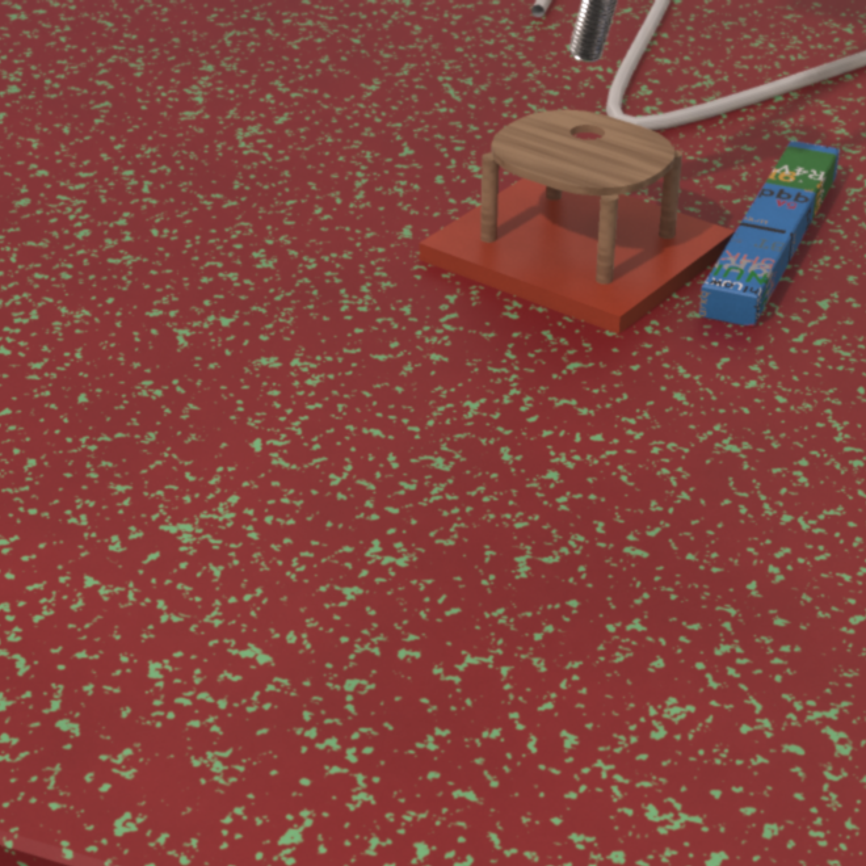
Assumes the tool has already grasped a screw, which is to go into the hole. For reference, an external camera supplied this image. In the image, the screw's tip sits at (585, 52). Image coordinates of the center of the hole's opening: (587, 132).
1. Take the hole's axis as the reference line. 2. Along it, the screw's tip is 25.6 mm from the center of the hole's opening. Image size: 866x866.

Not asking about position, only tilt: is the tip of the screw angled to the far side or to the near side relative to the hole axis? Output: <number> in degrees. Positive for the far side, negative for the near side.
16
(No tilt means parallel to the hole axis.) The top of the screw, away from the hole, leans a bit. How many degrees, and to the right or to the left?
10° to the right
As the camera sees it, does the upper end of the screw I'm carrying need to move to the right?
No
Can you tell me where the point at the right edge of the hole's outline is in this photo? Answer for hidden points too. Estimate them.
(605, 133)
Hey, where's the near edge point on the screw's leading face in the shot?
(583, 62)
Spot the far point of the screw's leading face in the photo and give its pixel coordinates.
(586, 41)
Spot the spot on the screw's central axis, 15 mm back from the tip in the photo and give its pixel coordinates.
(596, 11)
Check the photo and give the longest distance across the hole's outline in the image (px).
35 px
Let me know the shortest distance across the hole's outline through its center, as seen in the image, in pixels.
15 px
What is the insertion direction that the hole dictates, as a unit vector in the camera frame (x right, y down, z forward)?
[-0.01, 0.82, 0.58]
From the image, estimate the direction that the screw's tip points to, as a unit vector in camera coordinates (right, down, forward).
[-0.17, 0.61, 0.77]
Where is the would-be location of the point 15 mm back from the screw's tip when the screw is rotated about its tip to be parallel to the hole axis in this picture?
(587, 2)
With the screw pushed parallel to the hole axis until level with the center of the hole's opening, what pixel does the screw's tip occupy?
(580, 133)
